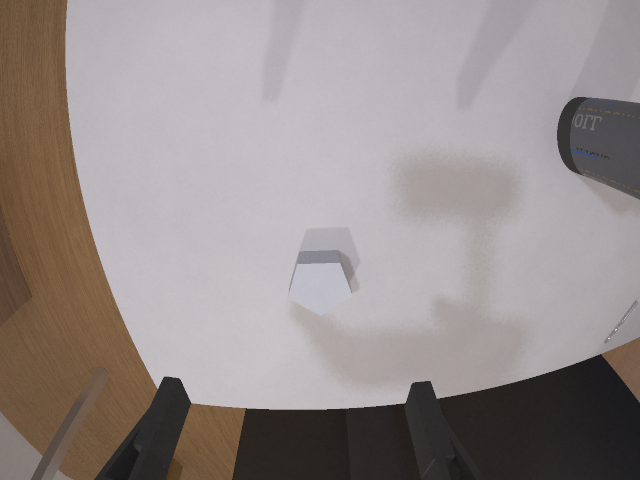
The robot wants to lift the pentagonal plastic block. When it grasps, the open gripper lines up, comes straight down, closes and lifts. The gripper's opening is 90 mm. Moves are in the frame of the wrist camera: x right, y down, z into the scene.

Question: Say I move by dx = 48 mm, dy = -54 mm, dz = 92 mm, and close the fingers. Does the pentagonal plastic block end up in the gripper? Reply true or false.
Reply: false
